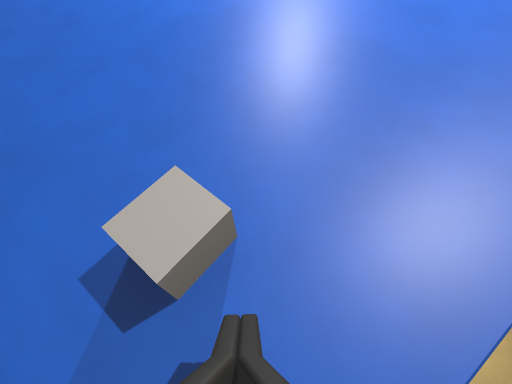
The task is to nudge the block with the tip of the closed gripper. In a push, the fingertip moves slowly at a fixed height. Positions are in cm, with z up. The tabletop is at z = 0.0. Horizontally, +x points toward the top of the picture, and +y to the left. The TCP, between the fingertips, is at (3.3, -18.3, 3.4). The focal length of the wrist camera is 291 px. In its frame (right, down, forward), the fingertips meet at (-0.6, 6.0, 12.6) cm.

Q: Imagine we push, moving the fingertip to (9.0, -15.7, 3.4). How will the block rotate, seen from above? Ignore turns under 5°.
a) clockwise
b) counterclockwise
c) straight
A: b

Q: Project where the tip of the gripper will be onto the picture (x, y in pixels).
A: (195, 212)

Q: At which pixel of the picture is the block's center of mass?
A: (176, 232)
